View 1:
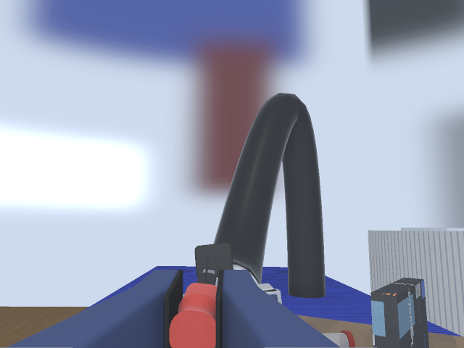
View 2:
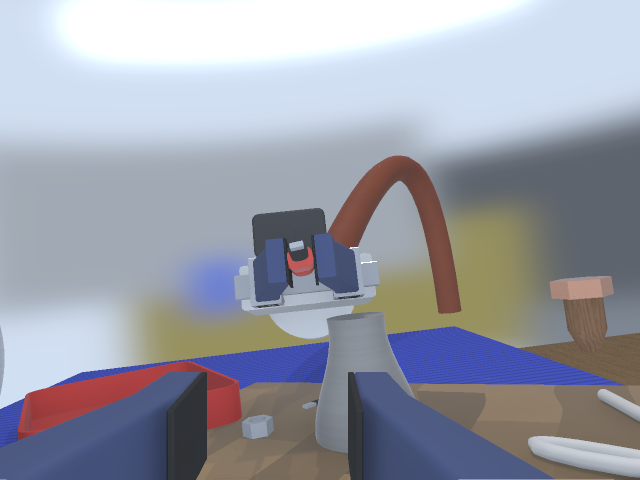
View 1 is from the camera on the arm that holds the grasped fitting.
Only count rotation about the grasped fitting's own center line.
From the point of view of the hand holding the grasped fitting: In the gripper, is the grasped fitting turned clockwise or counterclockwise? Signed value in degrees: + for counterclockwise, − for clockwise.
-7
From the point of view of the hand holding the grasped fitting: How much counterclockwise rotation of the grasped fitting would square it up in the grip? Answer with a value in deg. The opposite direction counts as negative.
7
